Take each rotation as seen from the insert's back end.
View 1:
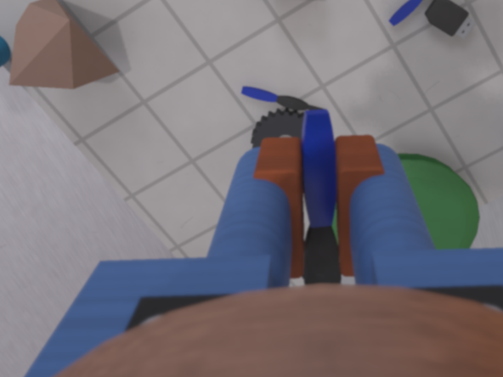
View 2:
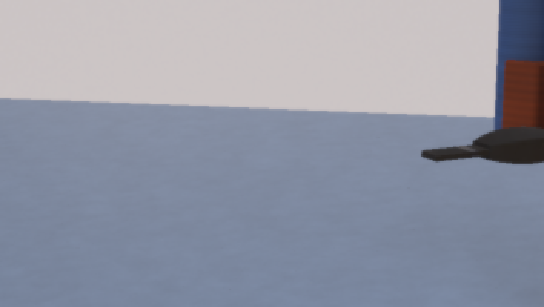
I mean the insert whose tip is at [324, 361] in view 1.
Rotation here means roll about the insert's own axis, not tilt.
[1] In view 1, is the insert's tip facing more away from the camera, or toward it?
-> away
